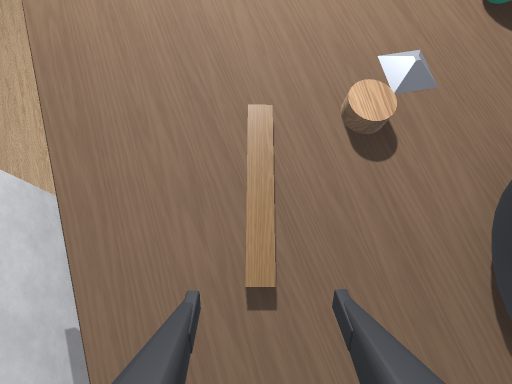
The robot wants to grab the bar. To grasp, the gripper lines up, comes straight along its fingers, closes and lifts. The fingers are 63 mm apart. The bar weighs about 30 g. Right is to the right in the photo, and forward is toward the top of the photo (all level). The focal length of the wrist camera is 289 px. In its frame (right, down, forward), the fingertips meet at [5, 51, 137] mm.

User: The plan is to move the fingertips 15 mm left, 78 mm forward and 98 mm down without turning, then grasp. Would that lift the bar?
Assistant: Yes.

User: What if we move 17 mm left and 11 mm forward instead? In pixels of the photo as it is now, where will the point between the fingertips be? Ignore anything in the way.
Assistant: [231, 273]

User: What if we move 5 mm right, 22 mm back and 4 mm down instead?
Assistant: [277, 349]
